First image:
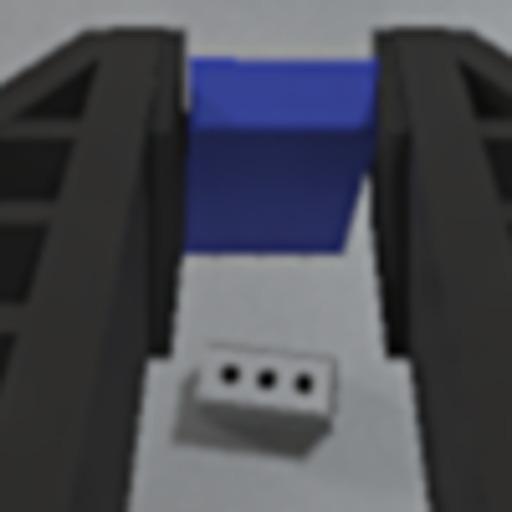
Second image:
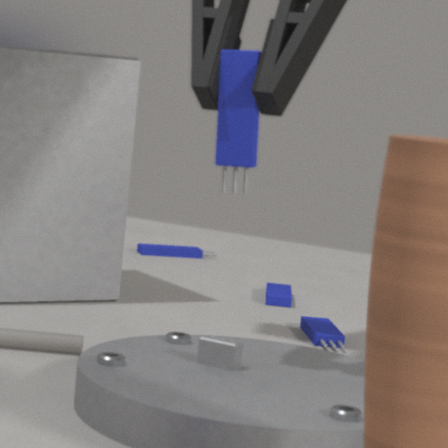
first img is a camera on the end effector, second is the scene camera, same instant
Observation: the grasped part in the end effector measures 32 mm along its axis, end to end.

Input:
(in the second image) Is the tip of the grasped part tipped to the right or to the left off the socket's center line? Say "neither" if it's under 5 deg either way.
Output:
neither
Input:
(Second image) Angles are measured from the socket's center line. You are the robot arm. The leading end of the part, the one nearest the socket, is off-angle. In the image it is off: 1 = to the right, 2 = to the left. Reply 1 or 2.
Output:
1
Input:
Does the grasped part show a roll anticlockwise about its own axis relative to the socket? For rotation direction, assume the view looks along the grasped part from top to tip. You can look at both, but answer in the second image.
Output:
Yes
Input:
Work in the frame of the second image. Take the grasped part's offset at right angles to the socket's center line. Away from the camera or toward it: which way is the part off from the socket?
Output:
toward
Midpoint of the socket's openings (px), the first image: (267, 379)
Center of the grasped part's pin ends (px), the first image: (260, 249)
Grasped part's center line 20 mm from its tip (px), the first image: (274, 160)
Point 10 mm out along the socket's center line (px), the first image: (265, 350)
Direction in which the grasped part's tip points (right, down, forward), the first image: [-0.04, 0.38, 0.92]
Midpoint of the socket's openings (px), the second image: (221, 339)
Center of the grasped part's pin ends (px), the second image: (234, 193)
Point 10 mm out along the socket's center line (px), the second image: (225, 296)
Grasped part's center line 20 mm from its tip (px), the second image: (238, 104)
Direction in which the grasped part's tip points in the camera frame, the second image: [-0.05, 1.00, 0.09]
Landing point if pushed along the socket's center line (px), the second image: (219, 340)
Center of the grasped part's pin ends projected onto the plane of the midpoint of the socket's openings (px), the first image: (268, 362)
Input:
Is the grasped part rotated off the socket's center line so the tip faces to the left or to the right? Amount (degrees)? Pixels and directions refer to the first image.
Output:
3 deg left
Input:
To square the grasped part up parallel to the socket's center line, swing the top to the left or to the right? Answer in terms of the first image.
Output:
Left
